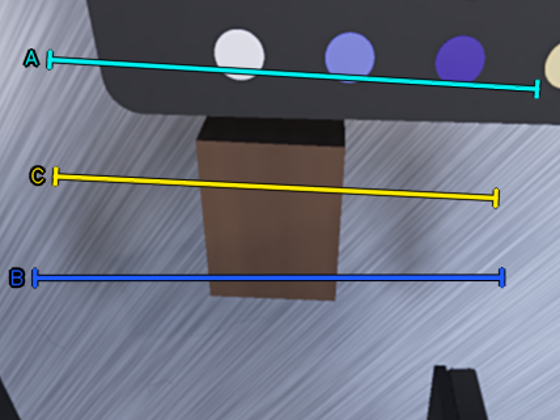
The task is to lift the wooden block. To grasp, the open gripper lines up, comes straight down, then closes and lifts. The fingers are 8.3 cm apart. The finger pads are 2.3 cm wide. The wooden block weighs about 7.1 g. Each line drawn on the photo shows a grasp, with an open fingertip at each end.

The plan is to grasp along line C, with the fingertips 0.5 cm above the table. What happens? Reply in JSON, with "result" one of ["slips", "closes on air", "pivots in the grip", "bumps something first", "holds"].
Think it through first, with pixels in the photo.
Open fingertips: [55, 176] and [495, 198]
Way in: clear.
The fingers overlap it by 0.9 cm from their tips.
Width at the pads: 2.3 cm
Once gripped, the pads press on it head-on.
Weight: about 7.1 g
Center of mass: [275, 207], 0.3 cm horizontally from the middle of where it's gripped
The pads can hold that.
Answer: {"result": "holds"}
